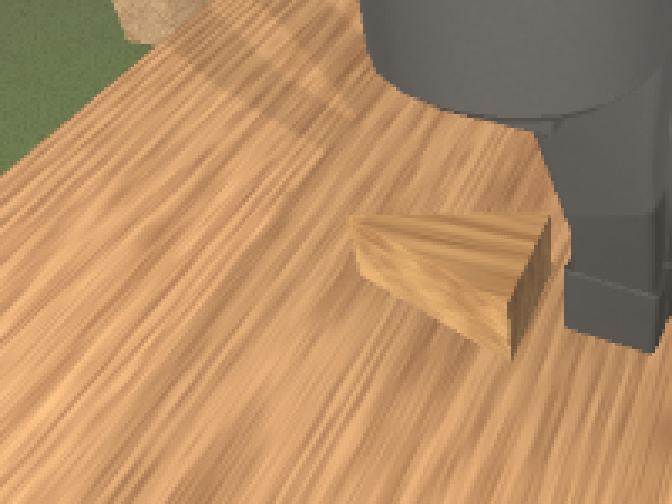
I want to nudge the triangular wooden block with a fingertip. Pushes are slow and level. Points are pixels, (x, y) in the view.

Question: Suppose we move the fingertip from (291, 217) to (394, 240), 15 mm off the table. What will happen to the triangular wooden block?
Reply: It slides along with almost no turn.
